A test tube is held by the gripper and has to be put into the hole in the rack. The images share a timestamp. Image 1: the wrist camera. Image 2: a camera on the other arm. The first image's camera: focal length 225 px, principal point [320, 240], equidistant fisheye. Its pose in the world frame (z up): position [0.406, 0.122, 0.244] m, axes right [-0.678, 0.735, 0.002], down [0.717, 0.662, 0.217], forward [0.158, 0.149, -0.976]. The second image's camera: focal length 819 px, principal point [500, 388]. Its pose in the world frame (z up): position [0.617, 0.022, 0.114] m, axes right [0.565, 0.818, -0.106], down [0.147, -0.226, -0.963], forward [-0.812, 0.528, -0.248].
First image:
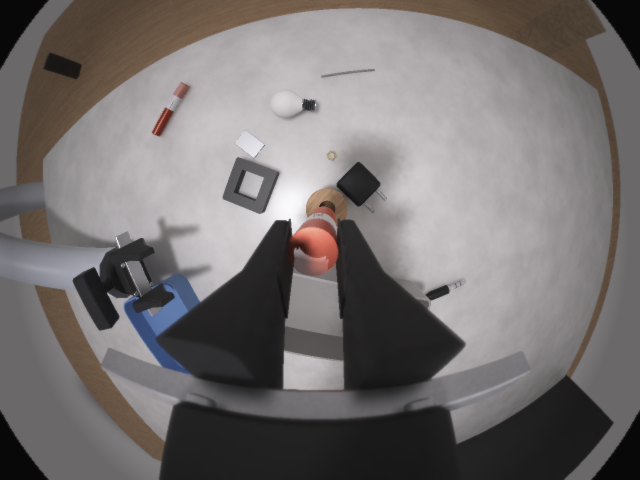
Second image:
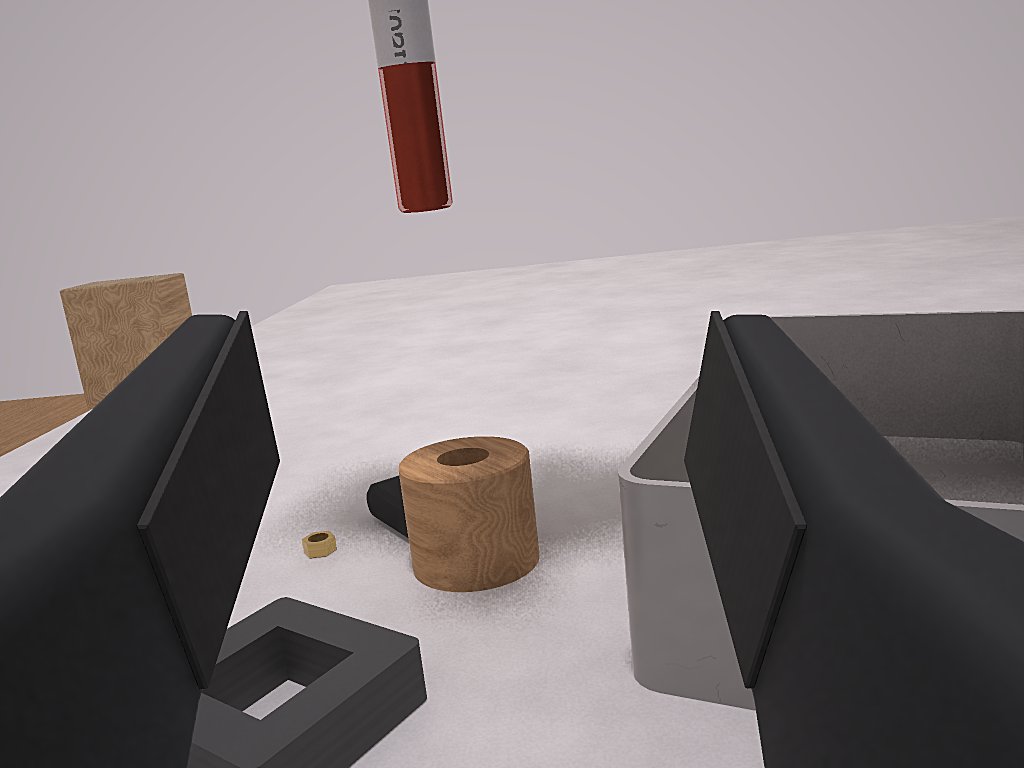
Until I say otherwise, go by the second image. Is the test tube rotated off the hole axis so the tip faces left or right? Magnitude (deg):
0°

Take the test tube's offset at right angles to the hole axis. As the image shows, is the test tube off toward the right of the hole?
No

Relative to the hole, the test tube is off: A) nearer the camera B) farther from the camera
A

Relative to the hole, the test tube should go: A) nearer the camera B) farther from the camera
B

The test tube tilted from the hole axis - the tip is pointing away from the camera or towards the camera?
Away
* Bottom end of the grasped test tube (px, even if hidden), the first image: [323, 218]
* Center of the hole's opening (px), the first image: [327, 209]
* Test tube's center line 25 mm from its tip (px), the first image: [321, 225]
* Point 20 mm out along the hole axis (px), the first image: [327, 211]
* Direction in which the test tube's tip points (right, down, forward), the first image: [0.06, -0.23, 0.97]
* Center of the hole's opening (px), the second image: [463, 456]
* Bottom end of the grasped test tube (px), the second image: [426, 209]
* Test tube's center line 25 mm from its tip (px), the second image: [413, 113]
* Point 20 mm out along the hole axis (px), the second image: [455, 392]
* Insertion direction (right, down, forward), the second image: [0.11, 0.96, 0.25]
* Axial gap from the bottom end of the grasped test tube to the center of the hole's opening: 73 mm
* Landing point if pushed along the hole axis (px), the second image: [458, 461]
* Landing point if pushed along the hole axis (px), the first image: [322, 208]

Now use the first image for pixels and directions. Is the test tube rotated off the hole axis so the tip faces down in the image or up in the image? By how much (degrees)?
1° up

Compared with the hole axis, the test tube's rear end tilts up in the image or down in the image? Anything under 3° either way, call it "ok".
ok
